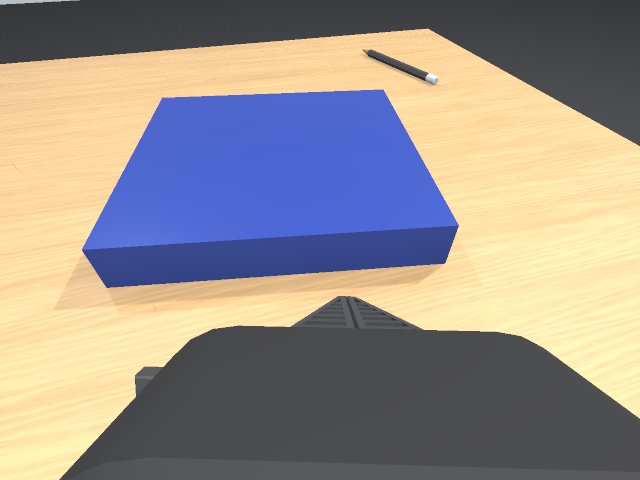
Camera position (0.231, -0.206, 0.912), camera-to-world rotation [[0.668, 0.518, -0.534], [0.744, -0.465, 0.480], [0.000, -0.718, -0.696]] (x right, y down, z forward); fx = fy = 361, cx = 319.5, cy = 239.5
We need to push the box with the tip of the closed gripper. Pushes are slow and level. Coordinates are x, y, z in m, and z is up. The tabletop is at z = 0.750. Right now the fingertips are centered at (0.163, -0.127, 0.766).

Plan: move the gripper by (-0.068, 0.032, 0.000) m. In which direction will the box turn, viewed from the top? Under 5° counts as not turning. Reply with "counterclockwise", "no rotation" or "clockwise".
no rotation

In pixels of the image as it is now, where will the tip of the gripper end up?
(305, 212)
